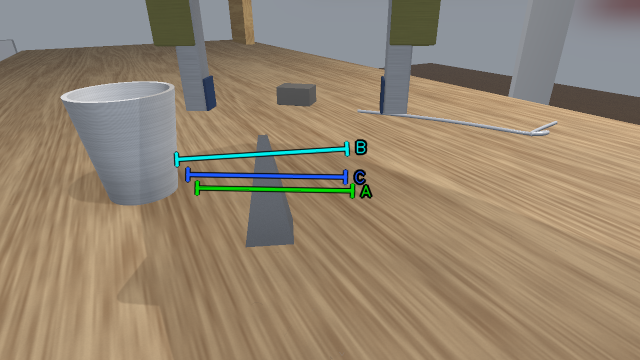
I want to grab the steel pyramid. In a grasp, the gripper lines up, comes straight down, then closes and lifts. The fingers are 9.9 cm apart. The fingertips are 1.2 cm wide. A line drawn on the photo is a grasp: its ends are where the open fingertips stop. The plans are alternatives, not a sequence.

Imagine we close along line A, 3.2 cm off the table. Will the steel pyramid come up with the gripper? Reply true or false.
true

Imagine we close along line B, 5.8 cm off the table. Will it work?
Yes

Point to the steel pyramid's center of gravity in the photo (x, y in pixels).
[268, 206]
